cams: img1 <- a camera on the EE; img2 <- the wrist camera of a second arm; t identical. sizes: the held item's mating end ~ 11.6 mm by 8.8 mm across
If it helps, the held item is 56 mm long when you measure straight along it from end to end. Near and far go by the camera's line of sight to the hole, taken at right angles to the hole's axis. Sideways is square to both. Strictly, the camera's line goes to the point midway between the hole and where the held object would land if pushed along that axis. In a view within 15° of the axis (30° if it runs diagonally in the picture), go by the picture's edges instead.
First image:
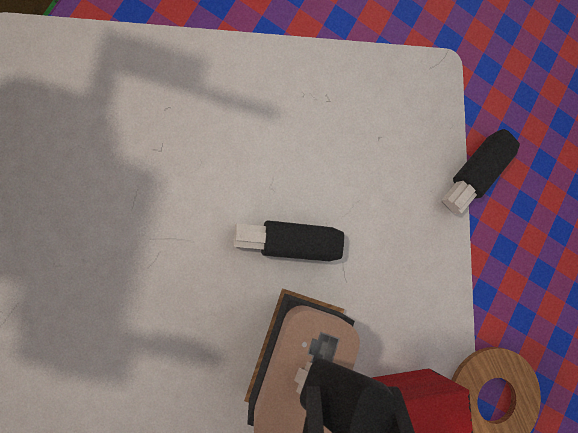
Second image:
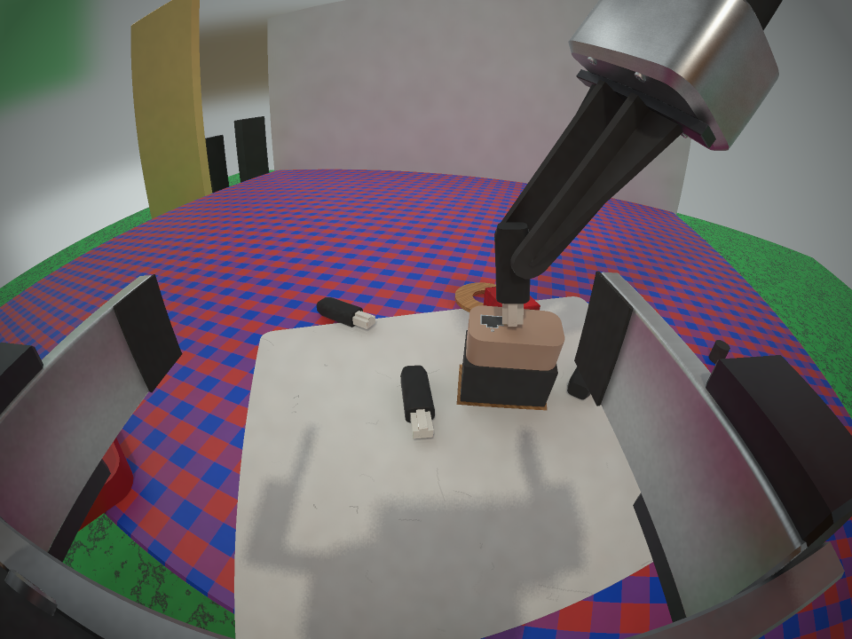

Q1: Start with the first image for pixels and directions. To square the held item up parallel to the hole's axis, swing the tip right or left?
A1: Right

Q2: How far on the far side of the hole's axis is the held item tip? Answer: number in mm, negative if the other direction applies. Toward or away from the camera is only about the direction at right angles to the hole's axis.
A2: +5

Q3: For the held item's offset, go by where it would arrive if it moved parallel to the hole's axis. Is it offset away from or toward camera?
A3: Away

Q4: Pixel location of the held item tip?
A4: (309, 379)

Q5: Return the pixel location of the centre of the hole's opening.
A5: (324, 351)

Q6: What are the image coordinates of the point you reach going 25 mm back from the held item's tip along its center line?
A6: (332, 392)

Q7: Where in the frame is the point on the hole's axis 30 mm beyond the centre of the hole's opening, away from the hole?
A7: (339, 370)

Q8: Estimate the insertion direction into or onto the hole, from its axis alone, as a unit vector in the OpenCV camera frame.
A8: [-0.07, 0.10, 0.99]

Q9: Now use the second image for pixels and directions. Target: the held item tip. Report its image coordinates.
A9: (512, 321)

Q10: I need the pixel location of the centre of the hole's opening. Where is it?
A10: (492, 320)

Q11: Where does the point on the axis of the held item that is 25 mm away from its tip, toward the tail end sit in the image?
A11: (513, 281)

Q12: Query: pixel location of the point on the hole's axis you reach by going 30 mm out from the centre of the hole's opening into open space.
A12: (498, 277)

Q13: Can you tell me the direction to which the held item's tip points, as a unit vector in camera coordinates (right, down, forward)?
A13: [0.12, 0.83, 0.54]

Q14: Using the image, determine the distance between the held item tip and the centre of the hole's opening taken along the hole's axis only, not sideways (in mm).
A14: 3

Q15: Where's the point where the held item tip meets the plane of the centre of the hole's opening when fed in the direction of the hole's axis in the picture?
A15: (511, 325)

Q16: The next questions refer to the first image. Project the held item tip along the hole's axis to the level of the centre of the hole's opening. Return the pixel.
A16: (308, 376)

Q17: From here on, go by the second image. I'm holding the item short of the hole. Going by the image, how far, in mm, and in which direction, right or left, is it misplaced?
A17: 12 mm, right

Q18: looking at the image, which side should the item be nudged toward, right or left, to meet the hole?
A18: left

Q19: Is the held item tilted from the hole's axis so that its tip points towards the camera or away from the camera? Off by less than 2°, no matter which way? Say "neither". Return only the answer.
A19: Towards
